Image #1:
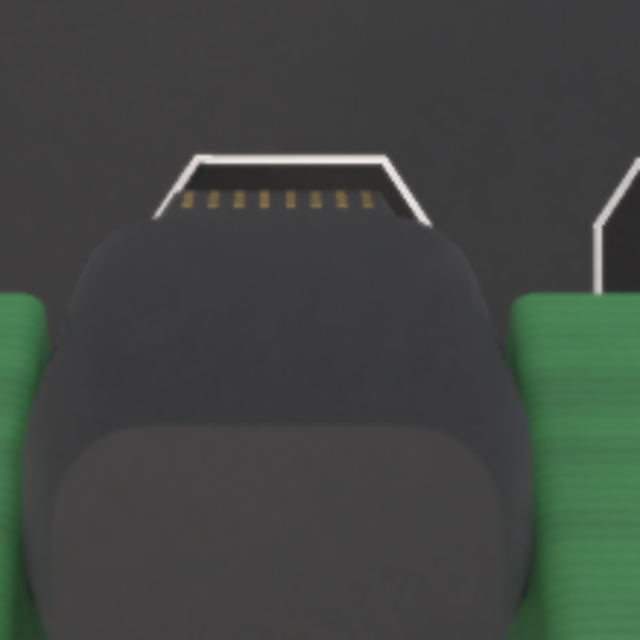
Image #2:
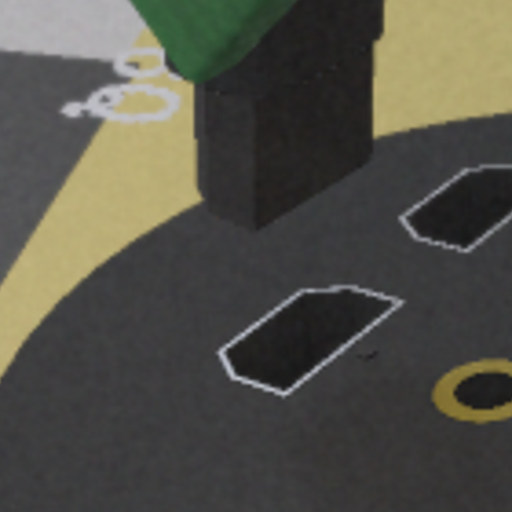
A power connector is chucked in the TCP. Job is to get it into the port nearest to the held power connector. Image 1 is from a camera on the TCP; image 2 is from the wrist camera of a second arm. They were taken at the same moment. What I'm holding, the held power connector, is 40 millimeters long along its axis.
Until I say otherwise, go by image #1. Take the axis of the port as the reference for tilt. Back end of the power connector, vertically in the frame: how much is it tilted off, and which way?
8°, down
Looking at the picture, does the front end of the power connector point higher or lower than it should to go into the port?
higher
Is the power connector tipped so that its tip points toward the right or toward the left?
Its tip points toward the left.
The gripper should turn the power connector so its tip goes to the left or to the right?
So the tip goes to the right.
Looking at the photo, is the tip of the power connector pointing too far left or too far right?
It's pointing too far left.
